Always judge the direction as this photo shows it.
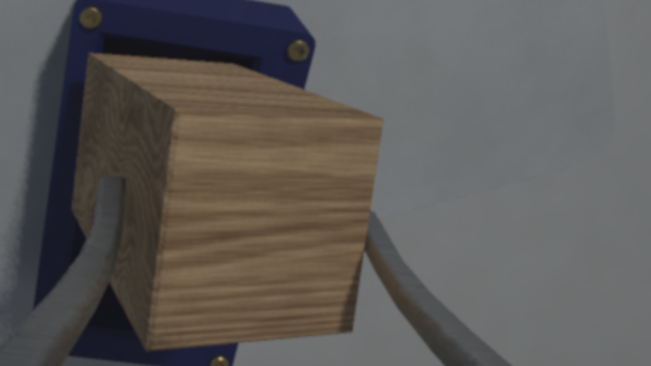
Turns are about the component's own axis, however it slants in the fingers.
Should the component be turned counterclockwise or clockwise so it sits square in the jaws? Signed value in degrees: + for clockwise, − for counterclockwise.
2
